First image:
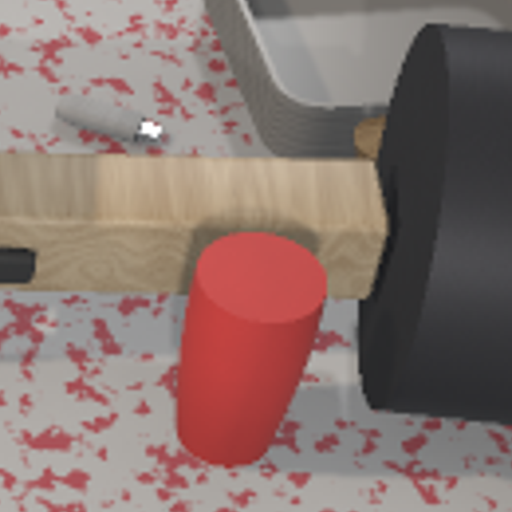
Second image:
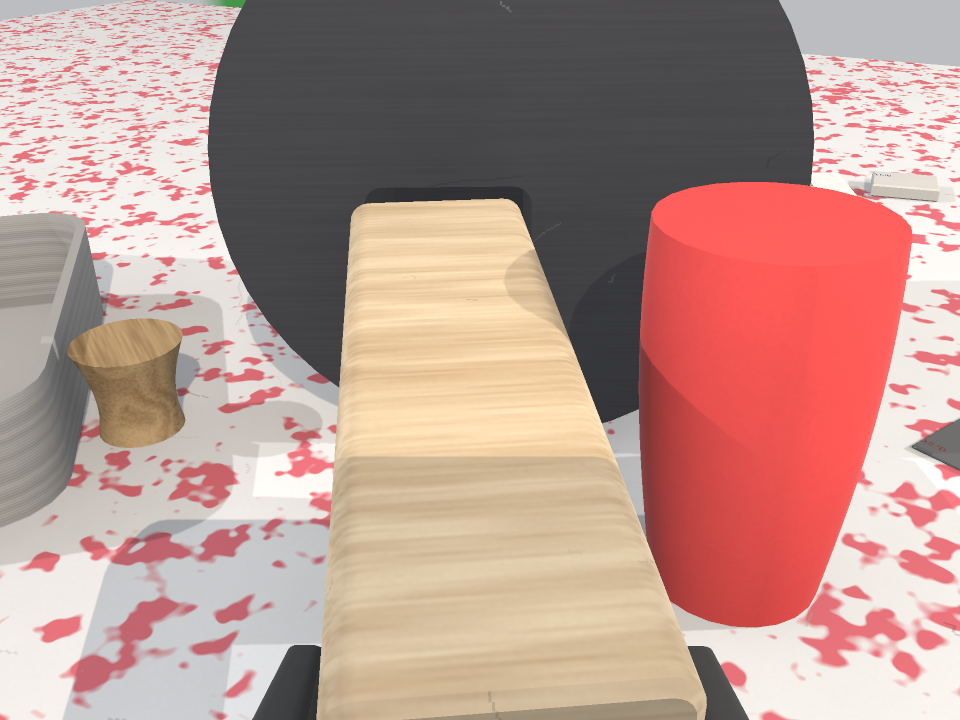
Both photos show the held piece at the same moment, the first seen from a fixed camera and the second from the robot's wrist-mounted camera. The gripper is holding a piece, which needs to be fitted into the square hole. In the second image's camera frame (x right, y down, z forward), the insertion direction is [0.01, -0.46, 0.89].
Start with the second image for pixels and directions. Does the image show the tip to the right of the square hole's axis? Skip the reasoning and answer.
No

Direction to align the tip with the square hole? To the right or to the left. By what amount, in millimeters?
Right, 2.2 mm

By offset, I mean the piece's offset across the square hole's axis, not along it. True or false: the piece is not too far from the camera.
False

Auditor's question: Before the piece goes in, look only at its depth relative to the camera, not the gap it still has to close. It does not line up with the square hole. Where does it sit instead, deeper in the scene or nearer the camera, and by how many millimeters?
Deeper in the scene, 1.3 mm

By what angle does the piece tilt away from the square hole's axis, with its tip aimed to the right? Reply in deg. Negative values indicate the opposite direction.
-6

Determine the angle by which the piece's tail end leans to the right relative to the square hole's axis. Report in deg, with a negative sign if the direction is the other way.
6

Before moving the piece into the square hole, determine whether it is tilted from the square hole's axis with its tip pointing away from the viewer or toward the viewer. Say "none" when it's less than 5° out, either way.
none
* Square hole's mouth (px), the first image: (384,234)
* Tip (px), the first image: (372,230)
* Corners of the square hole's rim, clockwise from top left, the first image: (394,159), (399,230), (375,308), (371,237)
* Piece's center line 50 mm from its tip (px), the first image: (217,226)
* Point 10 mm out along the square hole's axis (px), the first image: (353,230)
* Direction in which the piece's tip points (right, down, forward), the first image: [1.00, 0.03, -0.01]
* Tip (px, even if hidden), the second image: (437,277)
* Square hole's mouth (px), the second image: (449,266)
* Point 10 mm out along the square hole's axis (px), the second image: (447,284)
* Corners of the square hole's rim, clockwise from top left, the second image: (362,187), (532,186), (530,338), (373,339)
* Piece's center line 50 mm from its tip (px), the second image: (454,402)
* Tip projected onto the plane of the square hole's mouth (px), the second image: (438,270)
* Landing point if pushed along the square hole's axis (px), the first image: (383,231)
